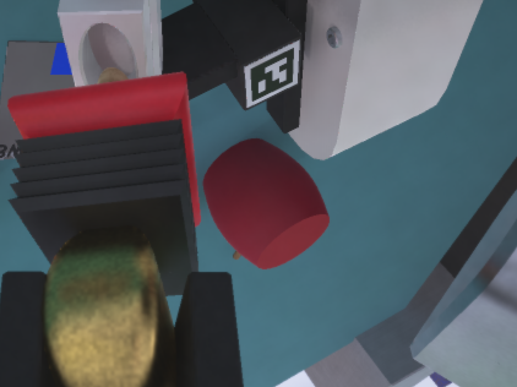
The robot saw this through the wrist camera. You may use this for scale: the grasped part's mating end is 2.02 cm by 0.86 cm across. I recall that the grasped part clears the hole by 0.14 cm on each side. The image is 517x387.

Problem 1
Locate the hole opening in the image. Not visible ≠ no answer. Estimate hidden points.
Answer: (109, 71)
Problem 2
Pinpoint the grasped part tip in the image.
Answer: (119, 103)
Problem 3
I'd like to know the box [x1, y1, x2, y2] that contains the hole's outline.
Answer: [81, 25, 135, 110]
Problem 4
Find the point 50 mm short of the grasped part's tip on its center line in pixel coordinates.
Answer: (119, 324)
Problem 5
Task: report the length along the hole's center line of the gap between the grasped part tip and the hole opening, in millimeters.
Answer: 8 mm
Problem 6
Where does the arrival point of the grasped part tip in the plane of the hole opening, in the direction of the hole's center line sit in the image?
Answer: (122, 75)
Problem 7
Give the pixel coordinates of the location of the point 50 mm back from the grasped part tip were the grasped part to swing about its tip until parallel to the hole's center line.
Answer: (92, 324)
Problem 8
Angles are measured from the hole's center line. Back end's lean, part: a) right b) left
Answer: a
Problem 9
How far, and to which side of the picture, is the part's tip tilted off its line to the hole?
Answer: 5° to the left
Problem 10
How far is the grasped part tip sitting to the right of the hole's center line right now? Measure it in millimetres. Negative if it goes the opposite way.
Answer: +3
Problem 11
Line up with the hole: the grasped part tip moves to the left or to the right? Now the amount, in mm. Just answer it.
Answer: Left, 3 mm
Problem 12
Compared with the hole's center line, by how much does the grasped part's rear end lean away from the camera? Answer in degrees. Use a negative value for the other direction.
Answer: -1
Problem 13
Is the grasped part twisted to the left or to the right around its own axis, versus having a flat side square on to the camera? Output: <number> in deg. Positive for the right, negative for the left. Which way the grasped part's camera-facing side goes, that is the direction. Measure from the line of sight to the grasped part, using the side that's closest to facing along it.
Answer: -11
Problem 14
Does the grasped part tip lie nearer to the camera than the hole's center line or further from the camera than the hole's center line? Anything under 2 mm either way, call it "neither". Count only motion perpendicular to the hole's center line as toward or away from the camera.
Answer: neither
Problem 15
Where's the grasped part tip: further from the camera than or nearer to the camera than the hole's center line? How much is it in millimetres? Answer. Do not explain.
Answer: 0 mm
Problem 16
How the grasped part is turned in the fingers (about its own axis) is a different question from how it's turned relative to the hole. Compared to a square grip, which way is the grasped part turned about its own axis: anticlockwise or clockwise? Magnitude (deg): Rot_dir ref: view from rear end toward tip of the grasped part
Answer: Anticlockwise, 11 degrees
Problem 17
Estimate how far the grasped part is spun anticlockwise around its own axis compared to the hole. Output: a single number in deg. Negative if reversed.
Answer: +5
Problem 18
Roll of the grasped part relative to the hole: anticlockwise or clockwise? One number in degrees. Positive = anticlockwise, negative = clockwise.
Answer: +5
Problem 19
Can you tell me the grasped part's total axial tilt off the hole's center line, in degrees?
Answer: 5 degrees
